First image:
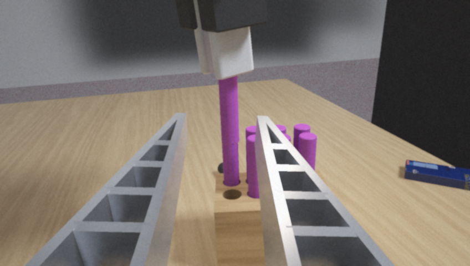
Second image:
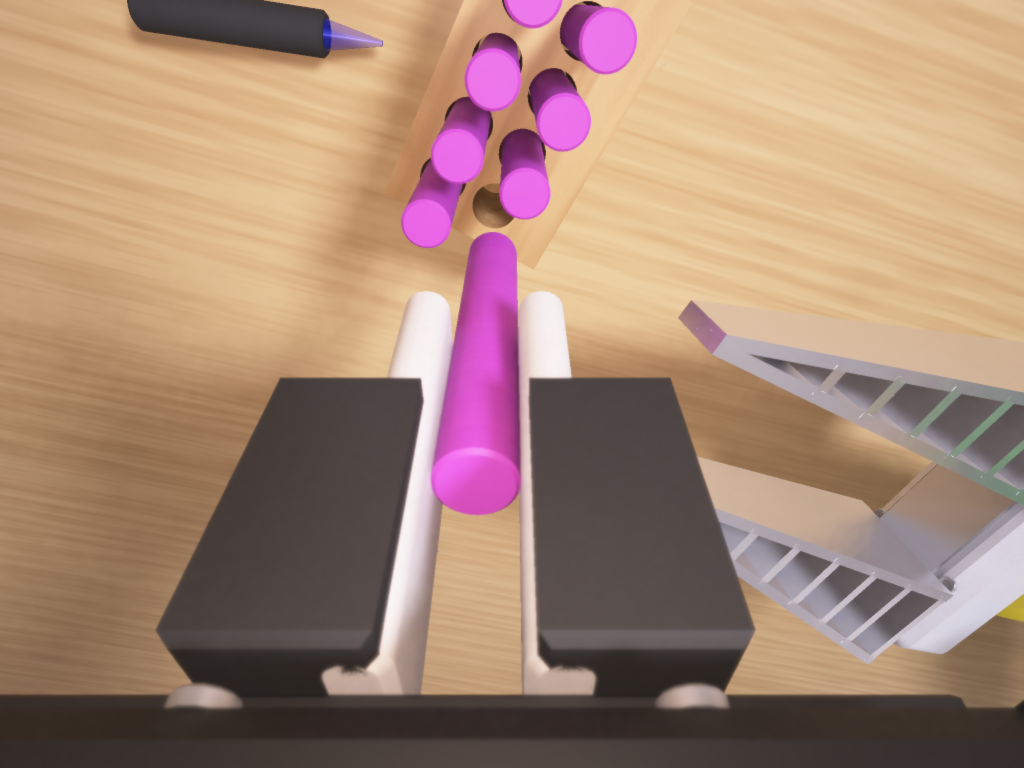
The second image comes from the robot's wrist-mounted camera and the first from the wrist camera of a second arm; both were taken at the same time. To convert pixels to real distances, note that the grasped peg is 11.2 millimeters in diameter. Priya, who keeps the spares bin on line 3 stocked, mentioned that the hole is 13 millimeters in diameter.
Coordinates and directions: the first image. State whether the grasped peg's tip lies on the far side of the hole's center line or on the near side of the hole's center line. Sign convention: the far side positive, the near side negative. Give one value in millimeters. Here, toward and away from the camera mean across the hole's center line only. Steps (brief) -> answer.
The first image: tip at (230, 141), hole at (232, 194)
The second image: tip at (493, 254), hole at (494, 206)
Let g be the gap along the axis, d the offset away from the first image's camera, and s the offset to the right in the first image
s ≈ 0.4 mm
In the first image it looks 32.5 mm out along the axis: 0.84 g + 0.54 d = 32.5
In the second image it looks 0.5 mm across the axis (right is positive): -0.92 d + 0.38 s = 0.5
Solving: g = 38.9 mm, d = -0.4 mm
Answer: -0.4
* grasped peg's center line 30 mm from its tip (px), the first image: (228, 95)
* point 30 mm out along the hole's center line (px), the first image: (230, 154)
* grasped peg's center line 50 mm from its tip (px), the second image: (484, 366)
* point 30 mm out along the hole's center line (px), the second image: (491, 242)
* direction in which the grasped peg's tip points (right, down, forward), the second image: [0.00, -0.55, 0.84]
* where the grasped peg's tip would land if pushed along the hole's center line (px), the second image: (496, 205)
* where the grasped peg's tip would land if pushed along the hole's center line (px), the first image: (232, 194)
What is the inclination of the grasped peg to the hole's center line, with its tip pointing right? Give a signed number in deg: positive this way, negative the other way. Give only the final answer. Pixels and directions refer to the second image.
0
